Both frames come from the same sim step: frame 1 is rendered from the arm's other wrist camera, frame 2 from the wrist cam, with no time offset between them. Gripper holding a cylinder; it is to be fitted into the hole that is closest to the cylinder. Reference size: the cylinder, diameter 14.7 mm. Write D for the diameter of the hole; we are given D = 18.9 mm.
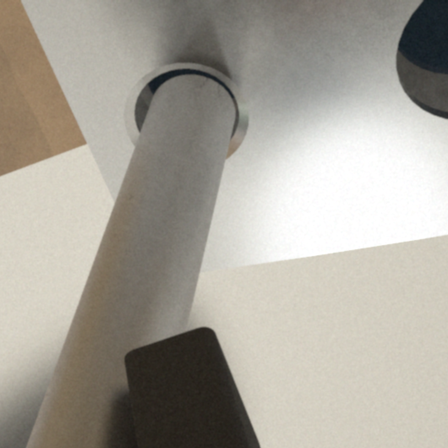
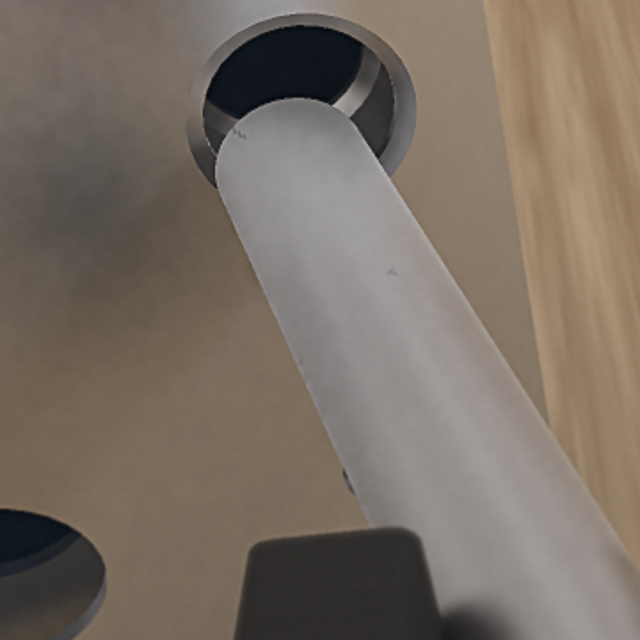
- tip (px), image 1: [192, 112]
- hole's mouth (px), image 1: [185, 120]
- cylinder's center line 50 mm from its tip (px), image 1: [127, 332]
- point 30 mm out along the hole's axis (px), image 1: [165, 229]
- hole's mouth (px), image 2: [304, 120]
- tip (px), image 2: [292, 167]
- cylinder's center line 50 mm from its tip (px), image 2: [471, 497]
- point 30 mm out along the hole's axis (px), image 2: [372, 296]
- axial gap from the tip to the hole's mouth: 3.0 mm
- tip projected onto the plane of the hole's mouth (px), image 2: [287, 151]
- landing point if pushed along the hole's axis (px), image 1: [194, 103]
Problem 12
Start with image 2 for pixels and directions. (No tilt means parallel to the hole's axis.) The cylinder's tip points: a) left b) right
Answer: a
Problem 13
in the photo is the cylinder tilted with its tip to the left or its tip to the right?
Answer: left
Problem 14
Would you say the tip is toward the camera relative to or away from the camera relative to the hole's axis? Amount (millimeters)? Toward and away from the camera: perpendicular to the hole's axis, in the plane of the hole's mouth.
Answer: away, 2.7 mm
